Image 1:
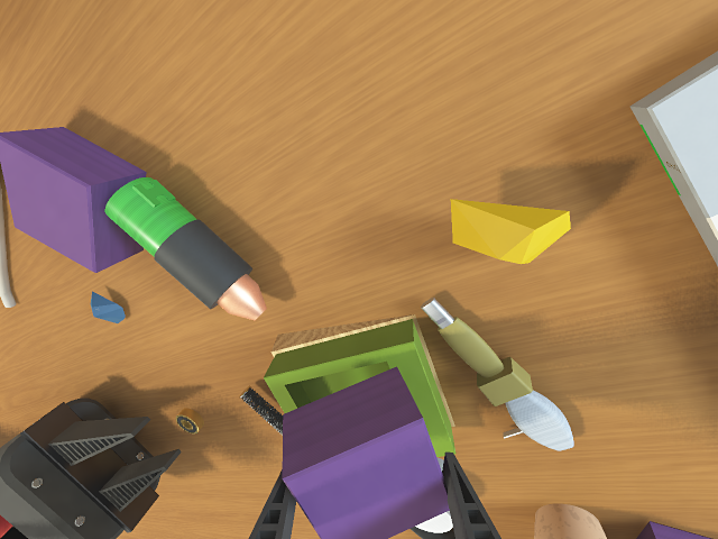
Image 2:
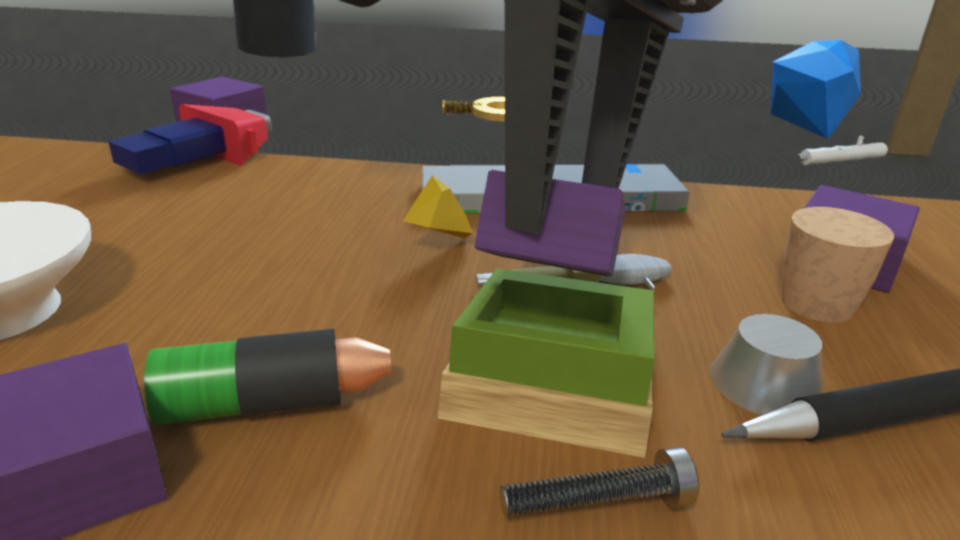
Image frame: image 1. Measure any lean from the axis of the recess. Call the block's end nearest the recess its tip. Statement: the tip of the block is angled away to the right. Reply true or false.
false

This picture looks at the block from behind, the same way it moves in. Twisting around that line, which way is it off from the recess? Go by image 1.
Clockwise.

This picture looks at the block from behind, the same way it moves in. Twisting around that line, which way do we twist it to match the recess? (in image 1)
Counterclockwise.

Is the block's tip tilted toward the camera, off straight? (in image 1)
No.

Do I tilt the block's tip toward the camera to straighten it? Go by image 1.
Yes.

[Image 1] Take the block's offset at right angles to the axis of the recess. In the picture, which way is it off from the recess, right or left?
right

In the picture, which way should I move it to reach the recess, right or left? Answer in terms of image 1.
left

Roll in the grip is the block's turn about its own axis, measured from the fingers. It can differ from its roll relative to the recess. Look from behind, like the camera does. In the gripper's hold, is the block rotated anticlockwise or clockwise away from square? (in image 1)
It's rotated anticlockwise by 19 degrees.

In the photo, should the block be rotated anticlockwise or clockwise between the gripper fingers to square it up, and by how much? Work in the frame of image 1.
It should be rotated 19° clockwise between the fingers.

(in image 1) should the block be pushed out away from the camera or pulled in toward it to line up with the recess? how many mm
pushed out away from the camera, 6.4 mm

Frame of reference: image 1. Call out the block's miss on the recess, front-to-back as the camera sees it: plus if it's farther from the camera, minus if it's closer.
-6.4 mm
